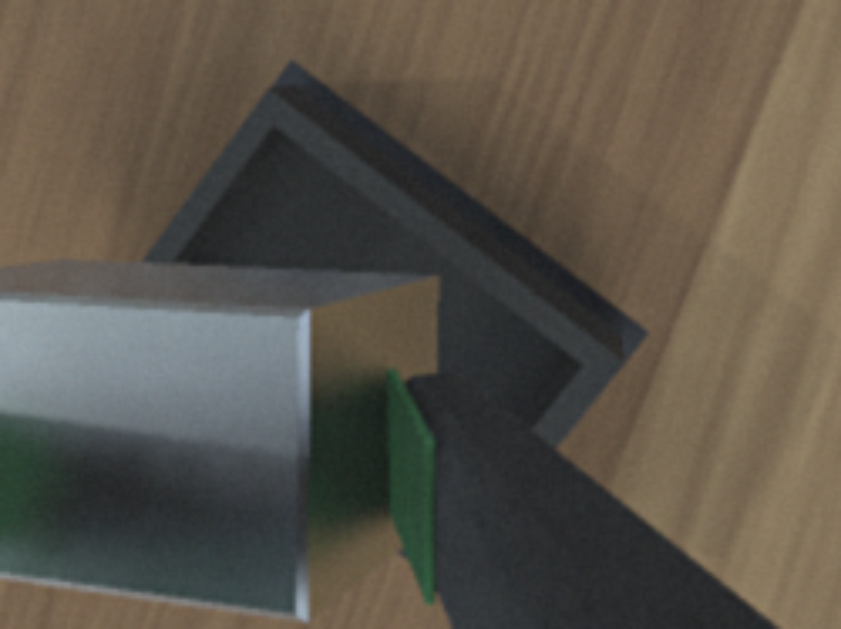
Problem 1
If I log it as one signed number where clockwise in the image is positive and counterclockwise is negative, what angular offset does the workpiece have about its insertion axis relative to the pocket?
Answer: -37°

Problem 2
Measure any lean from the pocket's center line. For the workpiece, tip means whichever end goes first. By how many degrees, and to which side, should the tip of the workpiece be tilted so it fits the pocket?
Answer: 10° to the left

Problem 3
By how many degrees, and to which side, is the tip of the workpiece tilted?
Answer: 10° to the right

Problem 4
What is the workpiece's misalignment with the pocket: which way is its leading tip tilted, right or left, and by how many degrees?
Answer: Right, 10 degrees

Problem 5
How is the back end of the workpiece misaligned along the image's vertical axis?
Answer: Tilted up

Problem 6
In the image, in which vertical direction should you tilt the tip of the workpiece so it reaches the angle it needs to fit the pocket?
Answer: Up

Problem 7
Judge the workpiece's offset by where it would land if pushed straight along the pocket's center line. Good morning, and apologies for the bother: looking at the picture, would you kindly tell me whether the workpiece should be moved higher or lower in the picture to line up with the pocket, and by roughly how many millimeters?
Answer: Lower, by 2.5 mm

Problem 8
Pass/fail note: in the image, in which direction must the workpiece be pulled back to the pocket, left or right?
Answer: Right
